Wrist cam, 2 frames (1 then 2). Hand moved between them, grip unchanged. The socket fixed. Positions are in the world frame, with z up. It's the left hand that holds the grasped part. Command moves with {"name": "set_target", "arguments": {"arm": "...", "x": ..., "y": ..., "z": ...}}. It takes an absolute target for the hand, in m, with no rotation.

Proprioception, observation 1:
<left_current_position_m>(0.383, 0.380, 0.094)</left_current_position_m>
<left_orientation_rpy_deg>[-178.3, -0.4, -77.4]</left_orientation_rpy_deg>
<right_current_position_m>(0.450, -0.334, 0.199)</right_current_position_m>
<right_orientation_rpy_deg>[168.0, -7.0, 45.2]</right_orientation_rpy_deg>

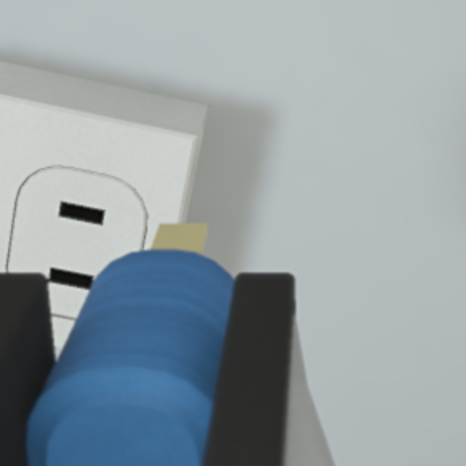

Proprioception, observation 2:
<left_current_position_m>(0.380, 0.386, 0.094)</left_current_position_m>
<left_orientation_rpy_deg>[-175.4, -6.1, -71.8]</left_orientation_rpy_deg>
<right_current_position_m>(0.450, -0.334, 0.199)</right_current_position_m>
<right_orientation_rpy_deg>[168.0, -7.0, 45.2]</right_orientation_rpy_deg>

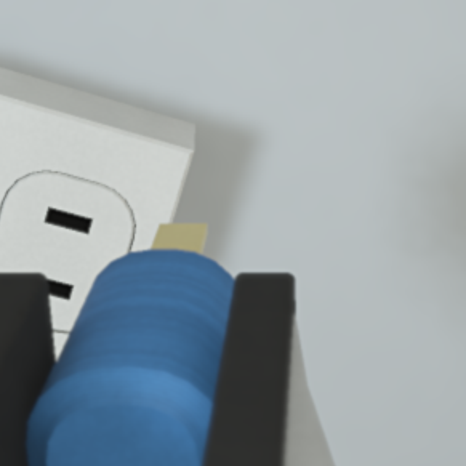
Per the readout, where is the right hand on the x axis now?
0.450

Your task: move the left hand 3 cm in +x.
{"name": "set_target", "arguments": {"arm": "left", "x": 0.410, "y": 0.386, "z": 0.094}}
